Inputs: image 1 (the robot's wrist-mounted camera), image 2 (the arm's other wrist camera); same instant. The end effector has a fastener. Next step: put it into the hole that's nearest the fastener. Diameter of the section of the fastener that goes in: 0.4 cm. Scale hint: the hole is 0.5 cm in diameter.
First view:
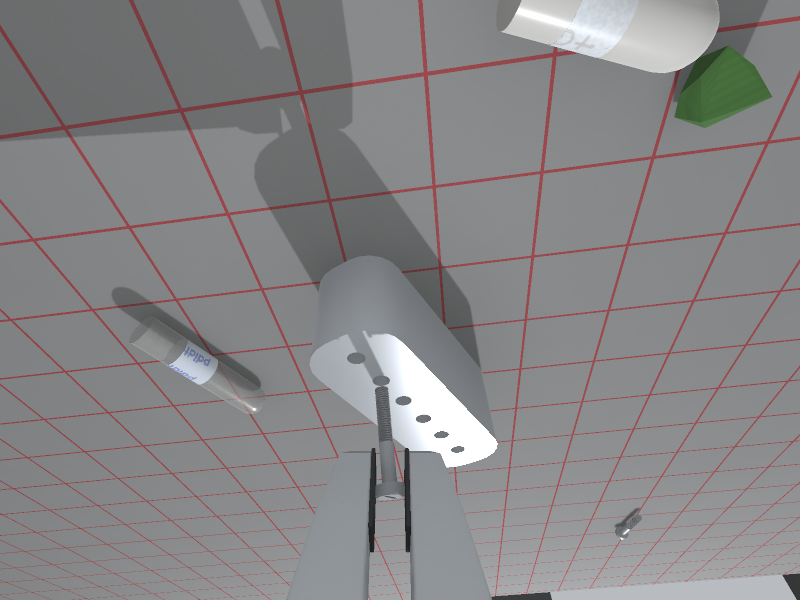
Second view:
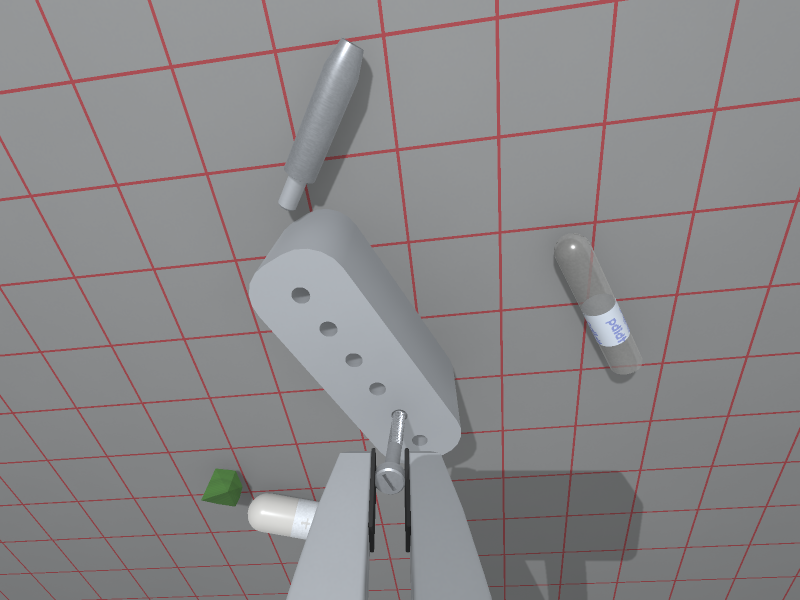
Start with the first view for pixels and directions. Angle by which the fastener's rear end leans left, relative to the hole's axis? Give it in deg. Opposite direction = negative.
-4
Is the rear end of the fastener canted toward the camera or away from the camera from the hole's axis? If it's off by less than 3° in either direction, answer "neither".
away
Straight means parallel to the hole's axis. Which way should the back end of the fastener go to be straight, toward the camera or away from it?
Toward the camera, by 12°.
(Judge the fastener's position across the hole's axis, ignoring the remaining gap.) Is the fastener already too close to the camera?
No
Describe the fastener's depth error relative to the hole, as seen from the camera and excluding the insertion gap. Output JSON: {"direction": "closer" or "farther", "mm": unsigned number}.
{"direction": "farther", "mm": 1.5}
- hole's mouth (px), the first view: (381, 380)
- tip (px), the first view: (381, 388)
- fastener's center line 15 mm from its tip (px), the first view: (386, 441)
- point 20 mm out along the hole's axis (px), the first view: (382, 445)
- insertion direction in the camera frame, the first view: [-0.04, -0.68, 0.73]
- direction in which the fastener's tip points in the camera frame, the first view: [-0.09, -0.82, 0.57]
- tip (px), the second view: (399, 416)
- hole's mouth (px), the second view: (399, 415)
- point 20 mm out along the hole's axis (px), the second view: (397, 469)
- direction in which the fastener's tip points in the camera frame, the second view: [0.09, -0.30, 0.95]
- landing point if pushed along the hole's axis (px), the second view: (399, 412)
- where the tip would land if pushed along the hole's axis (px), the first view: (381, 383)
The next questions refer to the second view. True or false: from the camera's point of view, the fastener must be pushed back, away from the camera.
True
